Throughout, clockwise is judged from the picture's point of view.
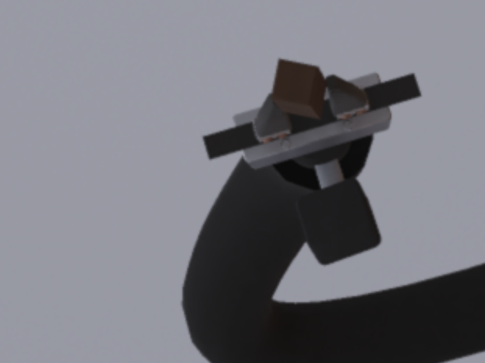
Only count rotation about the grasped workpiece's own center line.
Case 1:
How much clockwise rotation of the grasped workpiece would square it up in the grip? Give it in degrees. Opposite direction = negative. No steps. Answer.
-28
